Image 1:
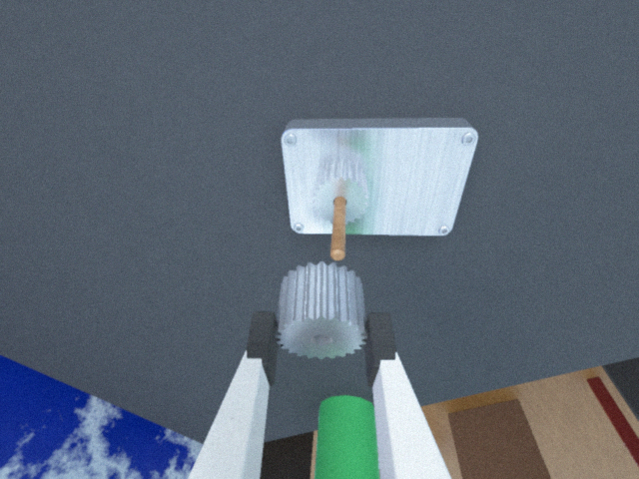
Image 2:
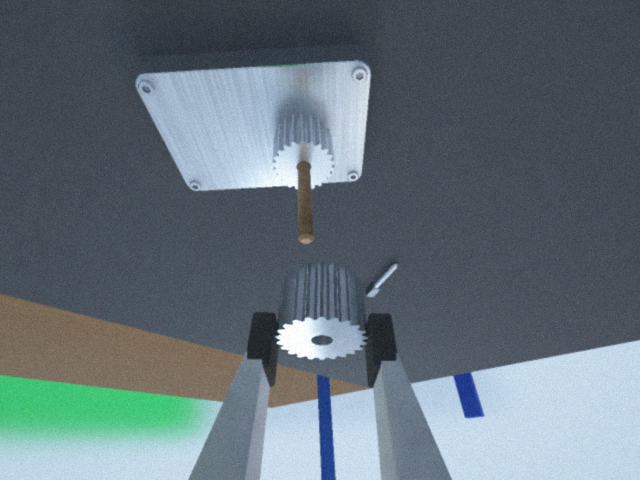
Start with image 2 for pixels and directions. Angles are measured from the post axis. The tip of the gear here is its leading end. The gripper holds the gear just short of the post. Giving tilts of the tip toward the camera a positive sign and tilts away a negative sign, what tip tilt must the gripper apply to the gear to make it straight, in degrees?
+8°
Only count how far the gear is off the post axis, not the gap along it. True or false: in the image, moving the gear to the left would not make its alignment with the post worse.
True
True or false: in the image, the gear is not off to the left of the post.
True
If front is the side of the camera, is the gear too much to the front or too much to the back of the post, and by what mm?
Too much to the back, 2.3 mm.
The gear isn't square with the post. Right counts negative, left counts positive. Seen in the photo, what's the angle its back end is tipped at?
3°
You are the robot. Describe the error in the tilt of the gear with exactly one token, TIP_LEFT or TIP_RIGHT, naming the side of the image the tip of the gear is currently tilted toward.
TIP_RIGHT
